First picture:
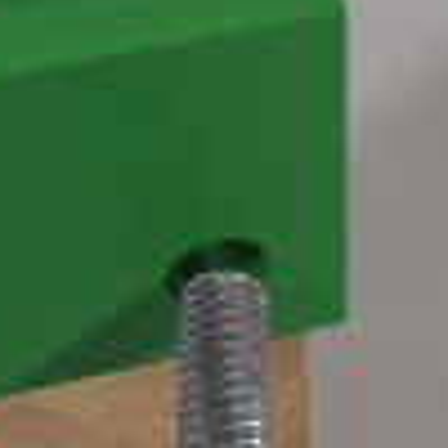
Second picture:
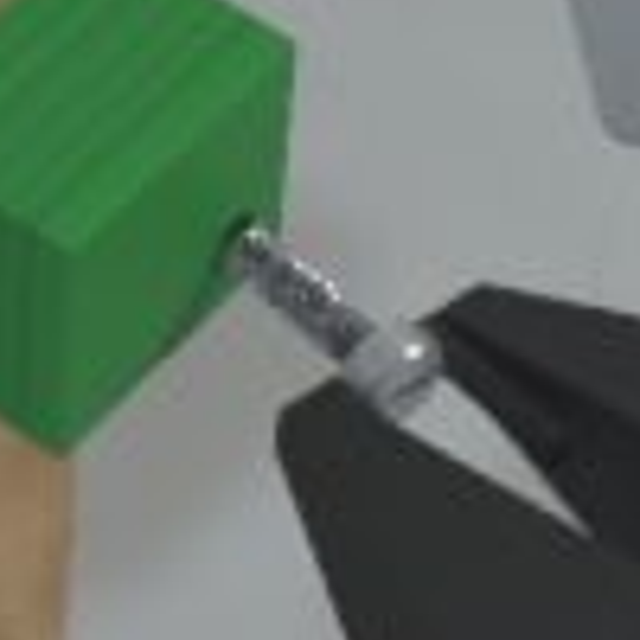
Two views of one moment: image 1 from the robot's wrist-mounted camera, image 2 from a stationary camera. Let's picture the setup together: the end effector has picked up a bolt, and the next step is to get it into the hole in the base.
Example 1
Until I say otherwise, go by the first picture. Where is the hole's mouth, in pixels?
[218, 273]
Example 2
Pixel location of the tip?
[224, 294]
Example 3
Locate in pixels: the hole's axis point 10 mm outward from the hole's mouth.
[247, 429]
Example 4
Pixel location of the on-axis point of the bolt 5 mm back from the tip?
[224, 372]
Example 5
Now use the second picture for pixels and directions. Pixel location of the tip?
[245, 247]
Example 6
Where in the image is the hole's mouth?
[233, 242]
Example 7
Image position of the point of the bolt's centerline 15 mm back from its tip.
[341, 330]
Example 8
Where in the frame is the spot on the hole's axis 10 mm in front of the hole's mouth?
[308, 288]
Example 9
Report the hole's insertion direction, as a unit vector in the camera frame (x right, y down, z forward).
[-0.77, -0.44, 0.46]
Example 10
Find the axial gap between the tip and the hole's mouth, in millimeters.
1.6 mm
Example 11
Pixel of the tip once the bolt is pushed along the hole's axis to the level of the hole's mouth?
[234, 240]
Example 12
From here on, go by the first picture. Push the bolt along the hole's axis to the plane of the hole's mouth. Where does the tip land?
[219, 271]
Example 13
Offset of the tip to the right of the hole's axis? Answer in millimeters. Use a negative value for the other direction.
0.1
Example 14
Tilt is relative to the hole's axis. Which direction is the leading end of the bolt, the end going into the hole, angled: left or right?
right
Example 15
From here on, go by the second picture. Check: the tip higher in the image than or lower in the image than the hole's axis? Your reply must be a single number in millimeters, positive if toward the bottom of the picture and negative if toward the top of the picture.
-0.2
